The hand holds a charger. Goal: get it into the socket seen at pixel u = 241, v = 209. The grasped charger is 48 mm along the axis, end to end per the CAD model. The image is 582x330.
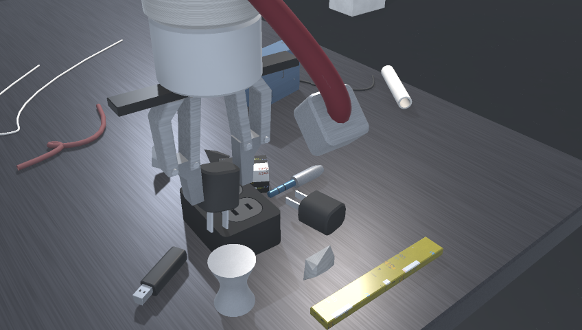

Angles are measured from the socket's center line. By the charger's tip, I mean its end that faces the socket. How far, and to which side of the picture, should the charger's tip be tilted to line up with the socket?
5° to the right
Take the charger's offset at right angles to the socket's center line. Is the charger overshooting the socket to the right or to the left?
left
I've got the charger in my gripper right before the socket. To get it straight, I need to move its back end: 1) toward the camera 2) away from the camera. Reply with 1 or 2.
1
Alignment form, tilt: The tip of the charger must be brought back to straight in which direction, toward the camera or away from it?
The tip must be brought back 16° away from the camera.
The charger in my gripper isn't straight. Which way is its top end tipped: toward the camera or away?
Away from the camera.
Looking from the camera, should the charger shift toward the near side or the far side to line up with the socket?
Far side
